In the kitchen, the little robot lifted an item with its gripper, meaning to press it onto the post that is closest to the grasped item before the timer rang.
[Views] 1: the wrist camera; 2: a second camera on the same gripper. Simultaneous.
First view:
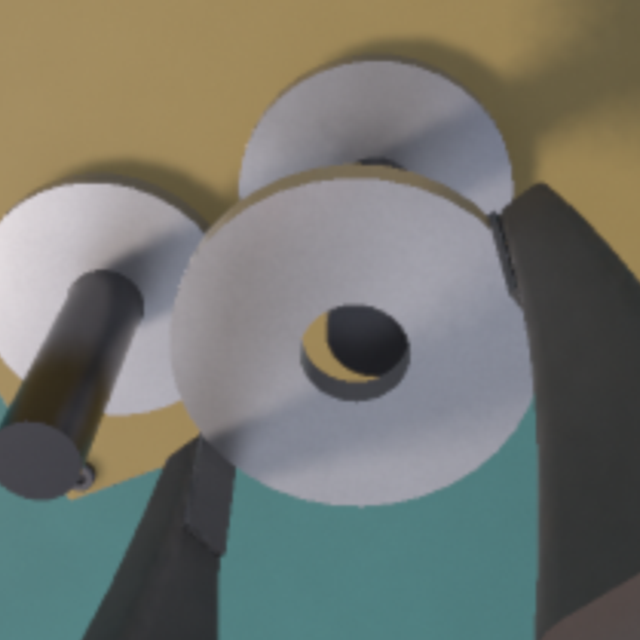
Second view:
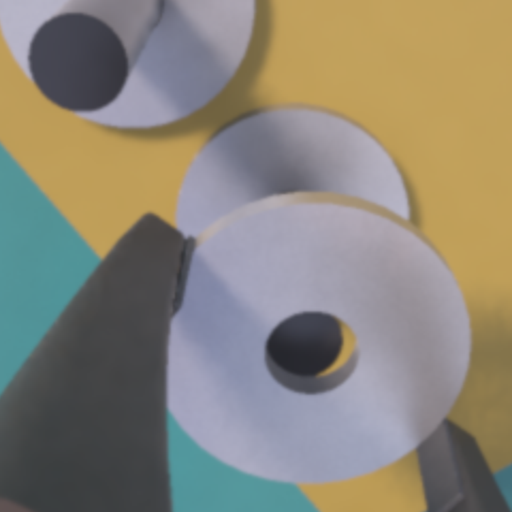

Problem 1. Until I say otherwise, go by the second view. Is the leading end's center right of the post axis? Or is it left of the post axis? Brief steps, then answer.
Leading end at [310, 337], post at [300, 341]
Gap along the axis ≈ 4.2 mm
Pushed straight on, it lands at [309, 324]
Its miss has a component of 10.5 px right
Scale that way ≈ 6.26 px/mm
Offset = 10.5 / 6.26 = 1.7 mm
So: right
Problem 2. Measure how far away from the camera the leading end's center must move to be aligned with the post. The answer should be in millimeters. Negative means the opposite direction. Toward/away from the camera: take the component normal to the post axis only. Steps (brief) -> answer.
The second view: leading end at [310, 337], post at [300, 341]
The first view: leading end at [355, 334], post at [376, 333]
Let g be the gap along the axis, d the offset away from the second view's camera, and s the offset to the right in the second view
s ≈ 1.7 mm
In the second view it looks -0.6 mm out along the axis: 0.48 g + 0.88 d - 0.01 s = -0.6
In the first view it looks -2.7 mm across the axis (right is positive): 0.99 d + 0.14 s = -2.7
Solving: g = 4.2 mm, d = -3.0 mm
So: 3.0
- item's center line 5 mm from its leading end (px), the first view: [355, 353]
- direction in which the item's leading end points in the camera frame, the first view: [0.03, -0.46, 0.89]
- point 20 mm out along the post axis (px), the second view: [304, 408]
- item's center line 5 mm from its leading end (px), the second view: [311, 352]
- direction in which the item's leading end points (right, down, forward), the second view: [-0.02, -0.45, 0.89]
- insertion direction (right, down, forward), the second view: [-0.02, -0.45, 0.89]
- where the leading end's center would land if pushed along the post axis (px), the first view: [356, 320]
